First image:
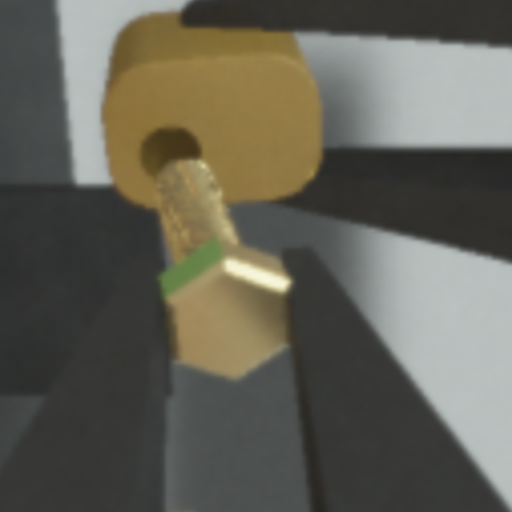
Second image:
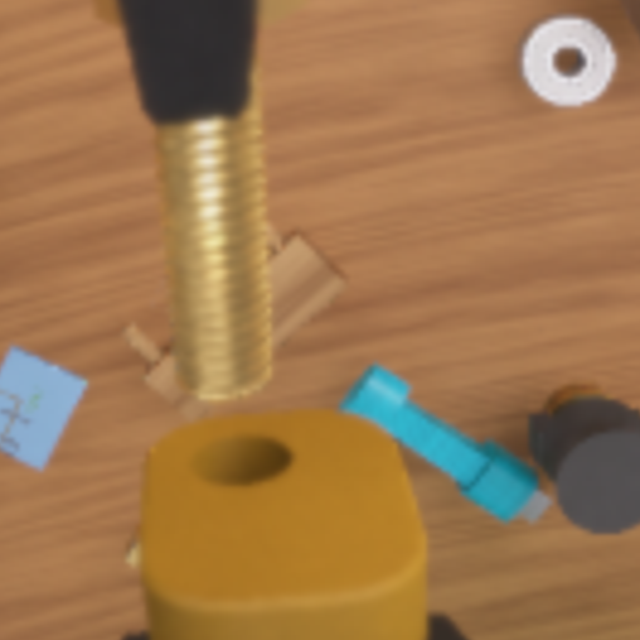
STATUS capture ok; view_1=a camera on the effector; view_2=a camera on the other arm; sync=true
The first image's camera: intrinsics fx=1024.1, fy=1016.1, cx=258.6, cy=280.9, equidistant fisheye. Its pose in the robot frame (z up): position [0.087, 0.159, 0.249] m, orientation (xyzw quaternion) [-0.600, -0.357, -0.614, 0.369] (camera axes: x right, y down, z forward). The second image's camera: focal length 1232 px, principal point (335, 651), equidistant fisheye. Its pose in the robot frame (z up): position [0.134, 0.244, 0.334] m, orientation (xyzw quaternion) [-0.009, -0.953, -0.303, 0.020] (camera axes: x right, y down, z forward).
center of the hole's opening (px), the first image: (170, 155)
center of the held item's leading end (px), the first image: (184, 185)
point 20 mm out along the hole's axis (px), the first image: (171, 218)
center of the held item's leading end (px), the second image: (224, 376)
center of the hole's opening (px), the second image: (241, 459)
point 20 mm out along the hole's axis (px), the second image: (225, 236)
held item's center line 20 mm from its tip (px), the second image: (209, 143)
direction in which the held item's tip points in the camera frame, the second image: [0.00, 0.71, 0.71]
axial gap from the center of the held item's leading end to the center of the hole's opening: 0.0087 m
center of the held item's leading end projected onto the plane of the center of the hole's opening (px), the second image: (231, 470)
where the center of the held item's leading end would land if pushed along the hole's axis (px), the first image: (183, 160)
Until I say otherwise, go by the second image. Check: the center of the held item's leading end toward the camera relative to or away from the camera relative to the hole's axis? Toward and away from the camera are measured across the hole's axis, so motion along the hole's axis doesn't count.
toward
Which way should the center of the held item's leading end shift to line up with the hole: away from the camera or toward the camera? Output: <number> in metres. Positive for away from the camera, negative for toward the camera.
0.0016
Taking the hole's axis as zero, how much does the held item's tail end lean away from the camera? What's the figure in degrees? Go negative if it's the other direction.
-6
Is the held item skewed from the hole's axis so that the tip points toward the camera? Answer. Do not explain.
no
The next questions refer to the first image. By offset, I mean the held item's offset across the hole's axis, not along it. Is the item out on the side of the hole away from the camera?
Yes
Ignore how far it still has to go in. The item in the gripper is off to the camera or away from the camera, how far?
Away from the camera, 0.8 mm.
